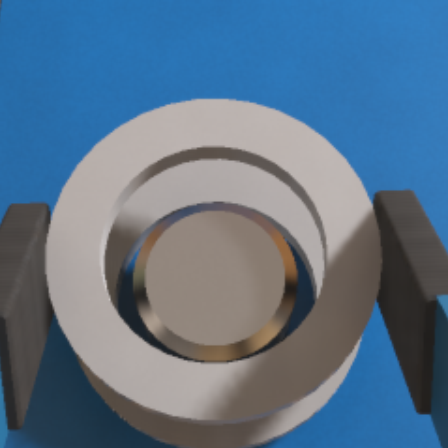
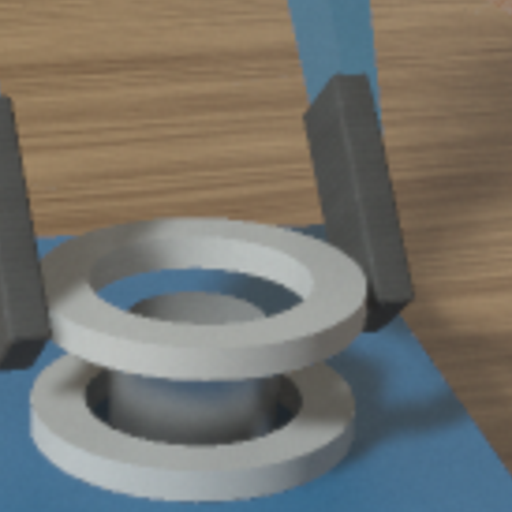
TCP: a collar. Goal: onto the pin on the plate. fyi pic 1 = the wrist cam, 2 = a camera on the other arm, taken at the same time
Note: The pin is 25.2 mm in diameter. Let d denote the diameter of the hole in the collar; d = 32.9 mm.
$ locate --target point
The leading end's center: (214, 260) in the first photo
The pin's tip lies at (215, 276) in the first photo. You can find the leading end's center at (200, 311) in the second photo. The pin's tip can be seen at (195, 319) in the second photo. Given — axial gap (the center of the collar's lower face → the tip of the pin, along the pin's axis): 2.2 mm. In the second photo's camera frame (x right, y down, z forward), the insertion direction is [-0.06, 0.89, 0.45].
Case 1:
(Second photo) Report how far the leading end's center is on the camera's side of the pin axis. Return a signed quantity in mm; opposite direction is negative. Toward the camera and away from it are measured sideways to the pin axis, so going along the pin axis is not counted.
1.8
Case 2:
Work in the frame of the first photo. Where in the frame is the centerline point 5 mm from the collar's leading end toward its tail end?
(213, 251)
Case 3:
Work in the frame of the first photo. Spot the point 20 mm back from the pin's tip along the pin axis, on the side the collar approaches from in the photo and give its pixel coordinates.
(212, 237)
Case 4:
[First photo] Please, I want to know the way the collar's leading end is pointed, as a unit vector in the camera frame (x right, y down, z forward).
[0.00, 0.32, 0.95]
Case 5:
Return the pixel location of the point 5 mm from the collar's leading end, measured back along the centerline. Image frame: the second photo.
(200, 279)
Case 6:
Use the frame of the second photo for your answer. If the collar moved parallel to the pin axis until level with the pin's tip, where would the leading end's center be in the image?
(199, 324)
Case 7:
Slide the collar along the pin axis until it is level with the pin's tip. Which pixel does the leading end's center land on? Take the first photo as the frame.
(214, 264)
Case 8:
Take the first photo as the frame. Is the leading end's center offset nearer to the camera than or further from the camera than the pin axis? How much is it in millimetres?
Further, 1.9 mm
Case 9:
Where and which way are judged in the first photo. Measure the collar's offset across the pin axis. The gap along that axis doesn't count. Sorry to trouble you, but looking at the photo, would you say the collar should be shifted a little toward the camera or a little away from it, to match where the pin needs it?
toward
